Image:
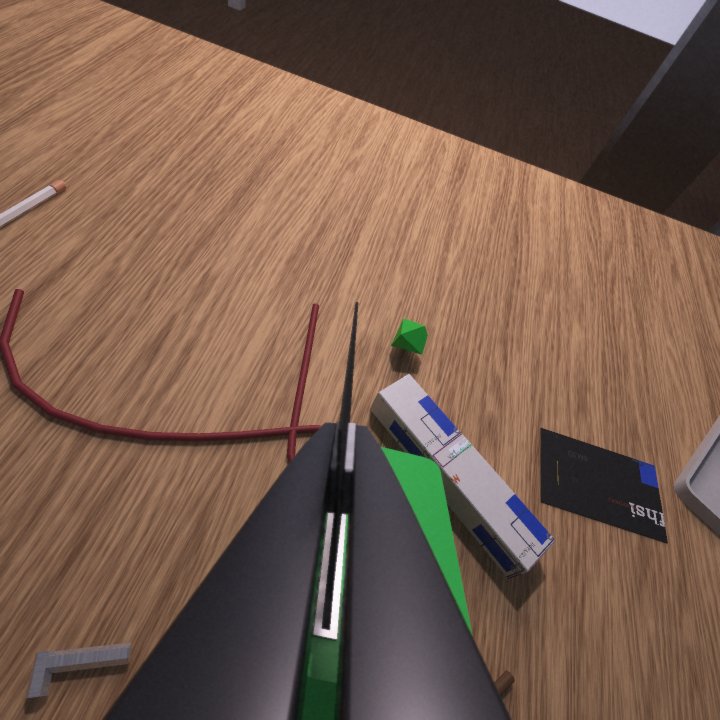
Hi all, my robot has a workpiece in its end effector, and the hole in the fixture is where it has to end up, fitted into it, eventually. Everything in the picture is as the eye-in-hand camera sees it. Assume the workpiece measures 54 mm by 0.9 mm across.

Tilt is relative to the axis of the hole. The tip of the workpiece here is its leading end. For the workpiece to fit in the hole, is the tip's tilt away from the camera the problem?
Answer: Yes

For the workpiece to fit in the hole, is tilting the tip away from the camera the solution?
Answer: No

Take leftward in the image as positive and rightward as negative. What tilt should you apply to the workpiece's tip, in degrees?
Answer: 8.3°

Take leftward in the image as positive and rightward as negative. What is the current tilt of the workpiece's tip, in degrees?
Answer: -8.3°

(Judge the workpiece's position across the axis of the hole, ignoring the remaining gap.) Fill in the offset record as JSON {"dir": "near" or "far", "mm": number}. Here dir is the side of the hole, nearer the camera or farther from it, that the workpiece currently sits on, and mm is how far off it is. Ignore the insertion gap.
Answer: {"dir": "far", "mm": 8}
